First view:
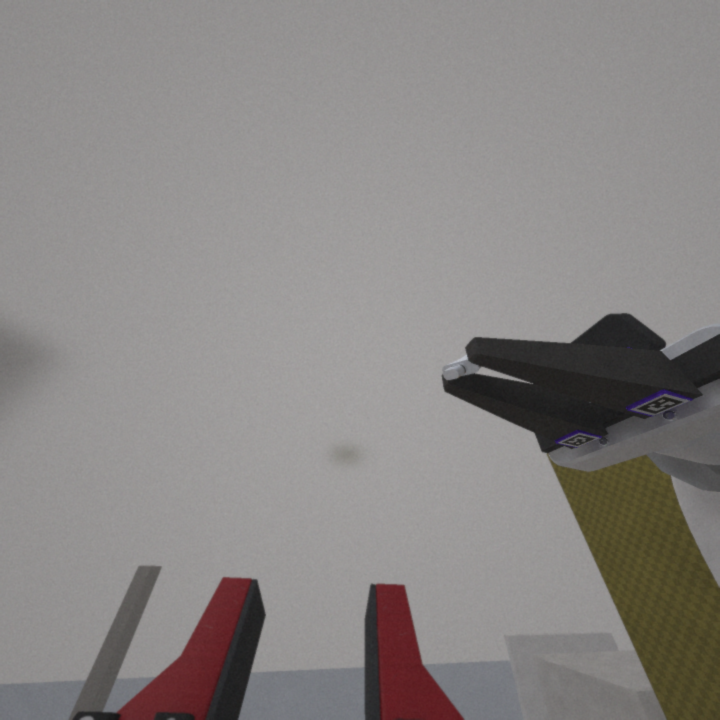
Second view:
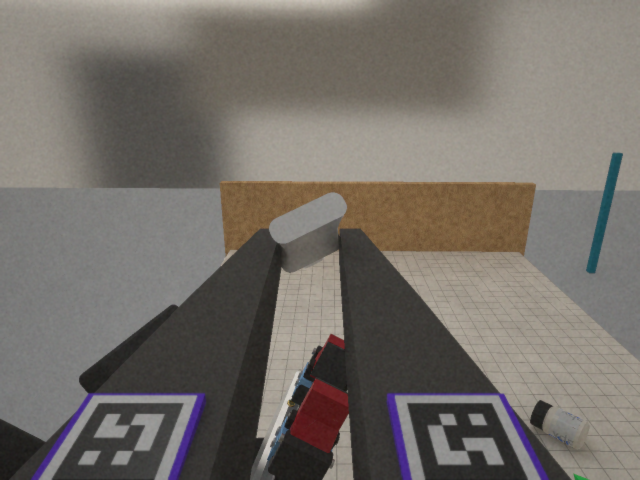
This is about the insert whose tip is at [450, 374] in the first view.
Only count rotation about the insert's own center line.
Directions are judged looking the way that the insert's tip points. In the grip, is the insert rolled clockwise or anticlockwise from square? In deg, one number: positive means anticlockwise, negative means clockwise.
27.7
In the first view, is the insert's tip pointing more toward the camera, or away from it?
Toward
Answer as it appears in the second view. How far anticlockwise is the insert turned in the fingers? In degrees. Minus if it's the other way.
27.7
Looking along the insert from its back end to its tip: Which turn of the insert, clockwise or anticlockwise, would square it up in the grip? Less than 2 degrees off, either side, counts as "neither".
Clockwise
